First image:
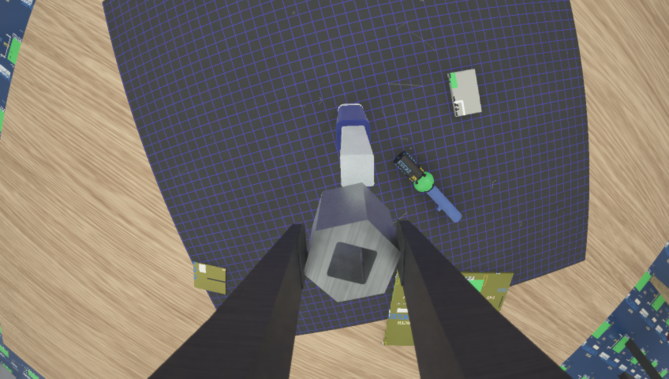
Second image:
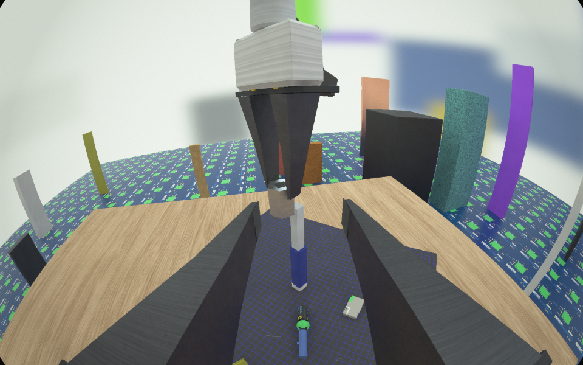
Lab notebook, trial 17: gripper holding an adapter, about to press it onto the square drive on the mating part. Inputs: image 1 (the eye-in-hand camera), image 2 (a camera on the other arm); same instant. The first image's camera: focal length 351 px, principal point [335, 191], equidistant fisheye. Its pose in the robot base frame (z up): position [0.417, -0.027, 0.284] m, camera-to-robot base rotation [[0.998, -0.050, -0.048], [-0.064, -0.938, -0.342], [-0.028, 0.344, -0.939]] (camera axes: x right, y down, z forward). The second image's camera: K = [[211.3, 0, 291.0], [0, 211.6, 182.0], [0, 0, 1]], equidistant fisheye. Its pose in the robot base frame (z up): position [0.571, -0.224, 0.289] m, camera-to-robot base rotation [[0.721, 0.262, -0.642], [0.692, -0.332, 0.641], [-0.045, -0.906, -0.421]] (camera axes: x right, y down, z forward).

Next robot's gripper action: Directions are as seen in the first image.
Roll the adapter 18° counterclockwise, as seen from its rear end. Shift the adapter 3.9 mm right and 19.4 mm to the near side. Then guide it straight on.
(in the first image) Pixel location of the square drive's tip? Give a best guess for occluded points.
[357, 170]
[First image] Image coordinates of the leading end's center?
[350, 218]
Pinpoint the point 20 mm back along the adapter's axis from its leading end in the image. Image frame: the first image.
[351, 241]
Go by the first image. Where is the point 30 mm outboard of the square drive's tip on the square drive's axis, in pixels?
[360, 199]
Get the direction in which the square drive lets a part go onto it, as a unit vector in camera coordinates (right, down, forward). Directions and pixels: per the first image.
[0.03, -0.34, 0.94]
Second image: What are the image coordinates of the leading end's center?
[283, 211]
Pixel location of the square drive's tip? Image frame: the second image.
[296, 205]
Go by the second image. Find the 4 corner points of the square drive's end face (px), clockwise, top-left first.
[289, 206], [296, 202], [304, 205], [296, 209]
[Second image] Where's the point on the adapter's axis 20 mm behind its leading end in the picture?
[281, 196]
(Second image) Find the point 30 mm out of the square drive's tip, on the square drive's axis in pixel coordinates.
[295, 183]
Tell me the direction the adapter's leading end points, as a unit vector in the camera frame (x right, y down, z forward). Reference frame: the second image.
[0.04, 0.91, 0.42]
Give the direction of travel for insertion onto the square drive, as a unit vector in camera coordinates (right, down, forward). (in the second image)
[0.04, 0.91, 0.42]
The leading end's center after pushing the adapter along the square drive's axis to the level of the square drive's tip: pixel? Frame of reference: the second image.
[283, 211]
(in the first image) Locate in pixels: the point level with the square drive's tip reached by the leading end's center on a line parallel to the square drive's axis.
[350, 217]
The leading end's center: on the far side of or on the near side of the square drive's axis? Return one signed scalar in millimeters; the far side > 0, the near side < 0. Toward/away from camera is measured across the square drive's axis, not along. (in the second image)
-10.9
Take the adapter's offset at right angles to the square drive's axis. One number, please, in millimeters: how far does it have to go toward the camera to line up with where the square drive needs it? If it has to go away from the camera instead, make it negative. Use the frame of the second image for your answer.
-10.9 mm
